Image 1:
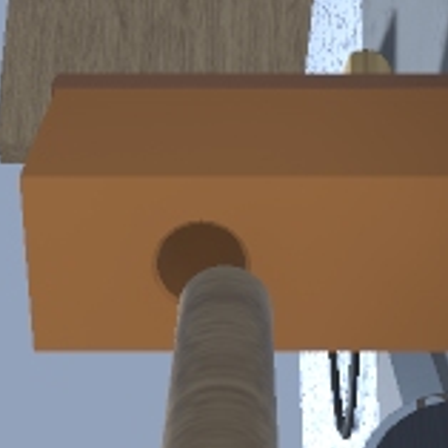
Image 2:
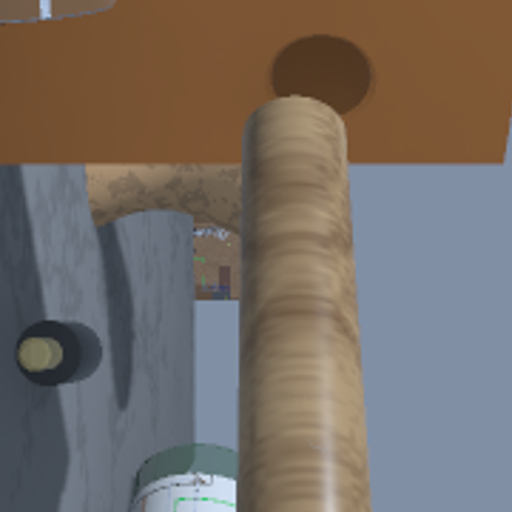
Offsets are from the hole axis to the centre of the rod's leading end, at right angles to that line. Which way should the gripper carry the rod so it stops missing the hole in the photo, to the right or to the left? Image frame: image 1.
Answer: It should carry it to the left.

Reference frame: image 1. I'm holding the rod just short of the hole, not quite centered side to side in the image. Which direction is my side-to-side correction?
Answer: Leftward.

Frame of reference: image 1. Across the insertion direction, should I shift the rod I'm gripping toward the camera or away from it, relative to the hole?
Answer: I should shift it toward the camera.

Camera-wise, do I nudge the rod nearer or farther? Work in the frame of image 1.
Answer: nearer

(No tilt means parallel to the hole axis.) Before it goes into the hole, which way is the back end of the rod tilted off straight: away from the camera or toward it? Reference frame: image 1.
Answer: The back end is tilted 1.9° toward the camera.

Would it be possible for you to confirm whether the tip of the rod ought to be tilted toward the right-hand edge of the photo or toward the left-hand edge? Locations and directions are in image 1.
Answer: It ought to be tilted toward the left-hand edge.

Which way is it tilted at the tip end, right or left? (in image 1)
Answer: right
